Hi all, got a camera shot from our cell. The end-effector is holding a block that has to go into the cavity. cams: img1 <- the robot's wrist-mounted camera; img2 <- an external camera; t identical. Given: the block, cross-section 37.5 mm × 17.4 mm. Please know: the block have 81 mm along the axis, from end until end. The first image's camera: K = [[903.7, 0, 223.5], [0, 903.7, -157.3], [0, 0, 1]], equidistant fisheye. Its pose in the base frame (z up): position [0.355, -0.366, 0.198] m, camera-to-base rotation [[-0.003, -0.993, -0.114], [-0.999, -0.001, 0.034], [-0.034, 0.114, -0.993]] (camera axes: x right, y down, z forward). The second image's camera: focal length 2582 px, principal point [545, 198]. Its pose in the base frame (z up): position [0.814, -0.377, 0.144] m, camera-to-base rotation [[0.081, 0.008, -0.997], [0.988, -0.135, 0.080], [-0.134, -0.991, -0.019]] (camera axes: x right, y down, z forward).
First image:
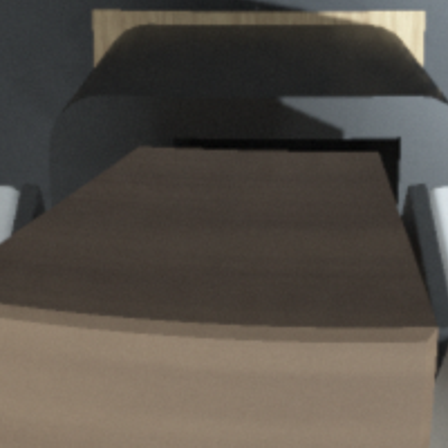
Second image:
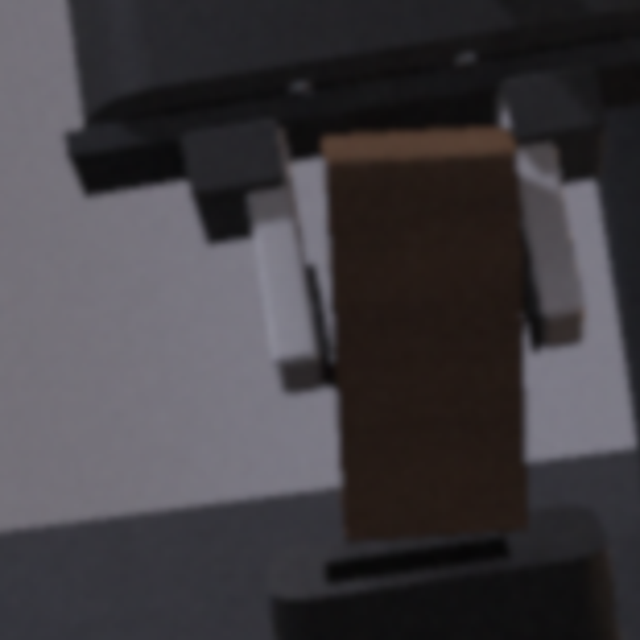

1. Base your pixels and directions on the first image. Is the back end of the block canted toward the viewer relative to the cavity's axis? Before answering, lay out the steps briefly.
If it were straight, the block would be seen about 23° from end-on
It's seen about 13° from end-on
Its back end leans 23 - 13 = 10° toward the viewer, so its tip points away from the viewer
So: Yes
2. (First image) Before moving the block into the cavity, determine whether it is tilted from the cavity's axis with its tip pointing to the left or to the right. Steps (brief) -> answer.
Tip at [257, 203]
50 mm back along its center line: [219, 302]
If it were straight, that would be at [256, 375]
The difference has a component of 34.1 px to the left
At about 9.55 px/mm, that's 34.1 / 9.55 = 3.6 mm
Its back end leans asin(3.6 / 50) = 4° that way, so its tip points to the right
So: Right
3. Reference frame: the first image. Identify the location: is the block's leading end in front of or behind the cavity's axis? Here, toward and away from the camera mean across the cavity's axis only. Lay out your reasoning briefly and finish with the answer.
The first image: tip at [257, 203], cavity at [284, 190]
The second image: tip at [434, 520], cavity at [417, 559]
Let g be the gap along the axis, d the offset away from the first image's camera, and s the offset to the right in the first image
s ≈ -4.5 mm
In the first image it looks 1.8 mm out along the axis: 0.37 g + 0.93 d + 0.04 s = 1.8
In the second image it looks 7.4 mm out along the axis: 0.96 g + 0.27 d - 0.02 s = 7.4
Solving: g = 7.9 mm, d = -1.0 mm
So: In front
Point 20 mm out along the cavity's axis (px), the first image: [288, 239]
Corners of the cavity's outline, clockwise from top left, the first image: [167, 137], [401, 137], [396, 236], [169, 237]
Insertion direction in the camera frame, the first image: [0.03, 0.01, 1.00]
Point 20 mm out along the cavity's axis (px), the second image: [404, 465]
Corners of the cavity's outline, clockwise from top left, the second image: [324, 561], [505, 534], [513, 557], [325, 585]
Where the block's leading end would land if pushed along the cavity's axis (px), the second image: [439, 557]
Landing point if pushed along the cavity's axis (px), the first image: [257, 185]
